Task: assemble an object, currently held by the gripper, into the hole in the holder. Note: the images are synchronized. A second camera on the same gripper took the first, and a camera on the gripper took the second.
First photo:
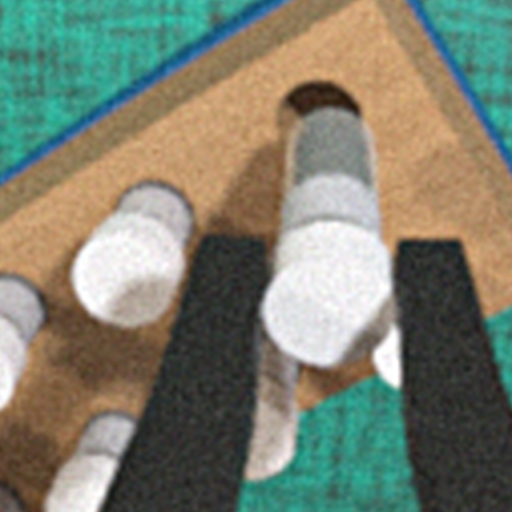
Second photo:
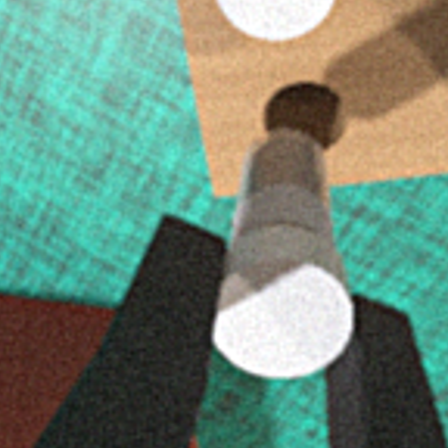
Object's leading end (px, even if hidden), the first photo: (331, 145)
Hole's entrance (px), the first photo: (319, 121)
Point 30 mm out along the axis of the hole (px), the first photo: (305, 183)
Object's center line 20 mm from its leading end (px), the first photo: (331, 208)
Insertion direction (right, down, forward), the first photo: [0.06, -0.47, 0.88]
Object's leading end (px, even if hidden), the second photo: (284, 166)
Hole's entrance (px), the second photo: (305, 118)
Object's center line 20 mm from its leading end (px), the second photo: (283, 221)
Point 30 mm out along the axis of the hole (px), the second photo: (305, 213)
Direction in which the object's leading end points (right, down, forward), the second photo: [0.01, -0.24, 0.97]
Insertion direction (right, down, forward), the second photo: [0.02, -0.37, 0.93]
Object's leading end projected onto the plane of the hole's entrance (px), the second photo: (286, 118)
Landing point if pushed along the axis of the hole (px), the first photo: (337, 114)

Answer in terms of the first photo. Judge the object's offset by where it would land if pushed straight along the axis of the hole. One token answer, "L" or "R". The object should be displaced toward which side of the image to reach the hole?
L

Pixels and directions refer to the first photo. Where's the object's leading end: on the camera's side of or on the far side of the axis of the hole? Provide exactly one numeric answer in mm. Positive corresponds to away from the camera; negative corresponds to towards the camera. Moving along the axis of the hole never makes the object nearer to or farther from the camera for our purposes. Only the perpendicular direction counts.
-2

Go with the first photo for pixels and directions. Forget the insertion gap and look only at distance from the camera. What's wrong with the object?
Too close to the camera.

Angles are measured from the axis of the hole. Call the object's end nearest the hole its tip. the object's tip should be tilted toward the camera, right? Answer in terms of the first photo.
no

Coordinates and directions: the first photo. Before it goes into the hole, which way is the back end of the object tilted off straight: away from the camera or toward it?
The back end is tilted 7° away from the camera.
